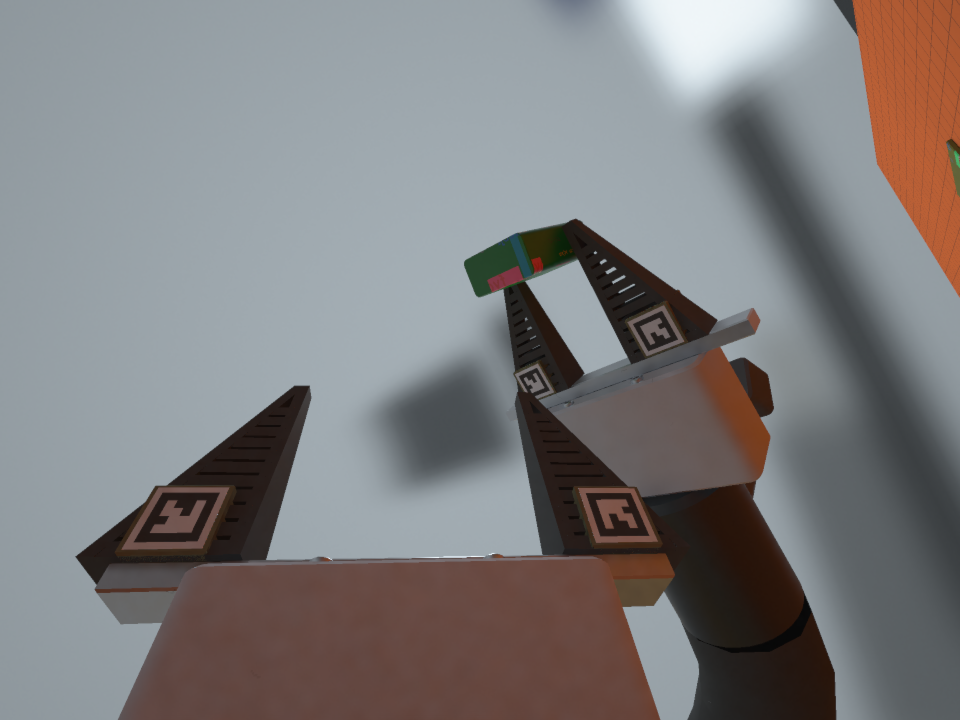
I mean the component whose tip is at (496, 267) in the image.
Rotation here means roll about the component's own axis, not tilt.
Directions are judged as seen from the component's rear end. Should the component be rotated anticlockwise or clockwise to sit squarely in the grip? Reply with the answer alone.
Clockwise

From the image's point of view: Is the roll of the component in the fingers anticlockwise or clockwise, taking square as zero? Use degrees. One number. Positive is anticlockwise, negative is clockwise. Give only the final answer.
-9

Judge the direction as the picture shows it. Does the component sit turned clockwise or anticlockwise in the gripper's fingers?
Clockwise
